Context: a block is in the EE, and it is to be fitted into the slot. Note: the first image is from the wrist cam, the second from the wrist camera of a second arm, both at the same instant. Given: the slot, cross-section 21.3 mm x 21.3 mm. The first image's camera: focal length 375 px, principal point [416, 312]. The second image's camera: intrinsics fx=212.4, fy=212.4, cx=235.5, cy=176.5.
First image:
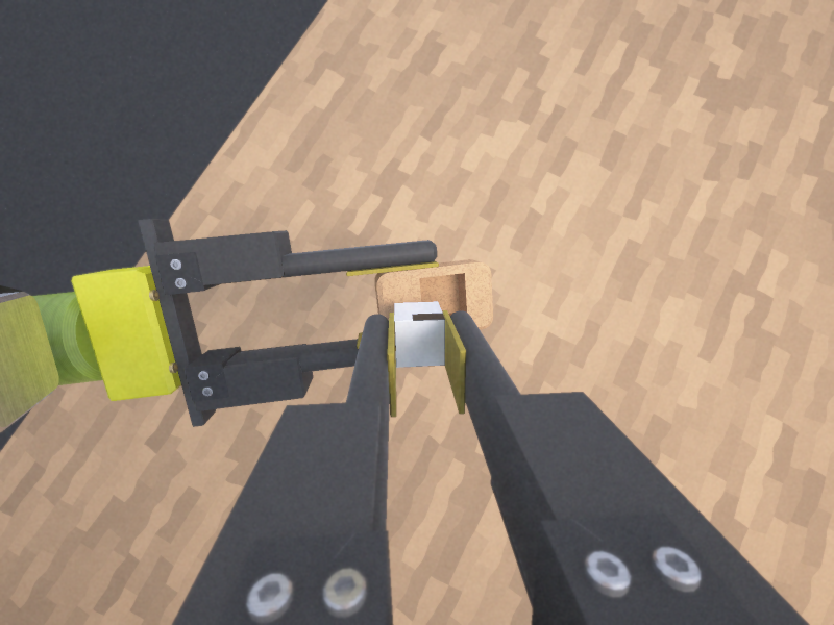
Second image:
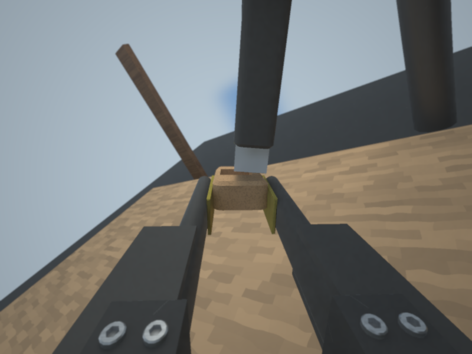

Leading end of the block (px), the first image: [416, 322]
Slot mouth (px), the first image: [444, 298]
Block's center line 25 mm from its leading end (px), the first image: [420, 343]
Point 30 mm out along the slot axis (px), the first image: [463, 312]
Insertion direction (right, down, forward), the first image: [-0.18, -0.22, 0.96]
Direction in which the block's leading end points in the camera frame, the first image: [-0.06, -0.29, 0.96]
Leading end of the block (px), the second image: [249, 167]
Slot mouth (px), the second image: [235, 171]
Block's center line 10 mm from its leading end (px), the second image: [251, 152]
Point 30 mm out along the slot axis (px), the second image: [235, 128]
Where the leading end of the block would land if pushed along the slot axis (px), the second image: [249, 176]
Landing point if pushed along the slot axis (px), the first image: [414, 320]

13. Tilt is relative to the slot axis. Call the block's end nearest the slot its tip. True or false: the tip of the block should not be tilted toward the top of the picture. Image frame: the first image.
True

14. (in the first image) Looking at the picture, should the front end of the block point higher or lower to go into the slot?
lower

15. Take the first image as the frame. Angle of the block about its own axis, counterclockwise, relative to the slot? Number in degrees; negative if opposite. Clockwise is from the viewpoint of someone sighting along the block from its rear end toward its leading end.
-3.7

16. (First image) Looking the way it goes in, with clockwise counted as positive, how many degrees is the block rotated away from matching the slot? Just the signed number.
+3.7

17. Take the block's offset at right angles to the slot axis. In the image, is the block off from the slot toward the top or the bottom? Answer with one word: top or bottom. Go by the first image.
bottom
